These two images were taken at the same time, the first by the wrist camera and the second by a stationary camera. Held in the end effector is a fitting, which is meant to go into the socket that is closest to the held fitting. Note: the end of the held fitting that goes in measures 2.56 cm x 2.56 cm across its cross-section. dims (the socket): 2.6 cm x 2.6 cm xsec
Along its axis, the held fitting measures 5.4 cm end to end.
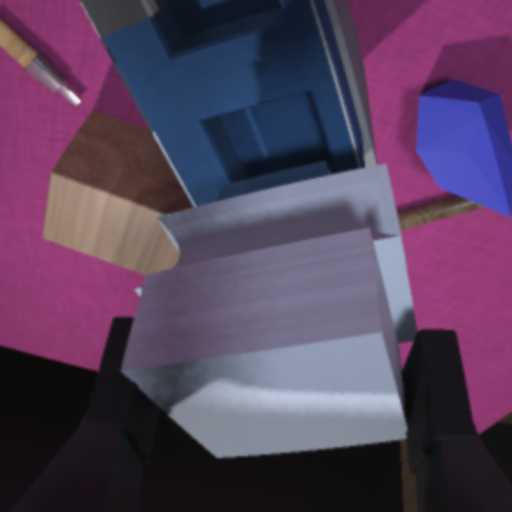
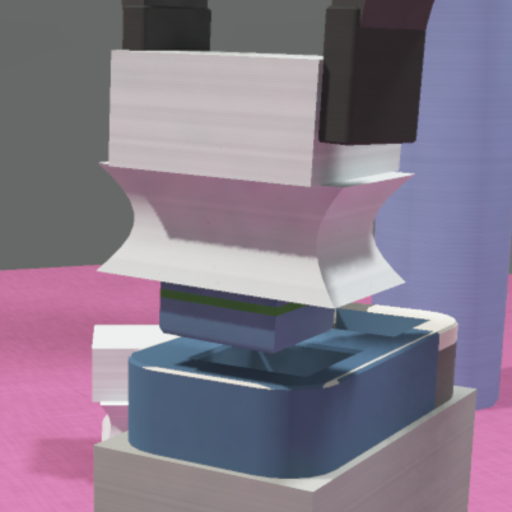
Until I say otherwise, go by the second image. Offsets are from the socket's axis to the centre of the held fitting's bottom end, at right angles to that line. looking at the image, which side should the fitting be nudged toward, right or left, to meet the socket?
right

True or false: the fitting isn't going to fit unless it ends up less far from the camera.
False

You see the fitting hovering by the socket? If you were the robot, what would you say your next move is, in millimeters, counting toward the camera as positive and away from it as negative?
-12 mm

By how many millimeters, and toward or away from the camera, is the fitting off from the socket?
12 mm toward the camera.

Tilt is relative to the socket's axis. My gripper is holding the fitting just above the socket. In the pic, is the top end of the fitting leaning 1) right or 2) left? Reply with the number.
1
